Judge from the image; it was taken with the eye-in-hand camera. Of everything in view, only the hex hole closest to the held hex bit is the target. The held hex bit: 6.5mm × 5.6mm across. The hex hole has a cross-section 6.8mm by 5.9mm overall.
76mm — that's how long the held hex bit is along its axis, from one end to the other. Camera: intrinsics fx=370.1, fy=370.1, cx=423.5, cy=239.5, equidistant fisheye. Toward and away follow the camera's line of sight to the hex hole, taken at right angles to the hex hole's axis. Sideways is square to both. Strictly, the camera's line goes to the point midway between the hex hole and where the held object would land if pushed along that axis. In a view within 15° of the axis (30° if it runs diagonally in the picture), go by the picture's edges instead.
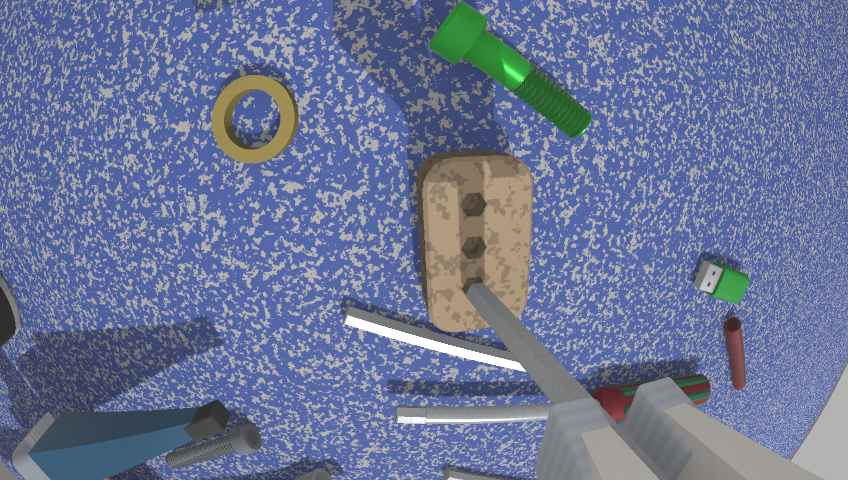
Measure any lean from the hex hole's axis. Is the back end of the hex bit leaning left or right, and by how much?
Right, 6°

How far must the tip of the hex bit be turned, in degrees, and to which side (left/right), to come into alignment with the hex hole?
6 degrees, right
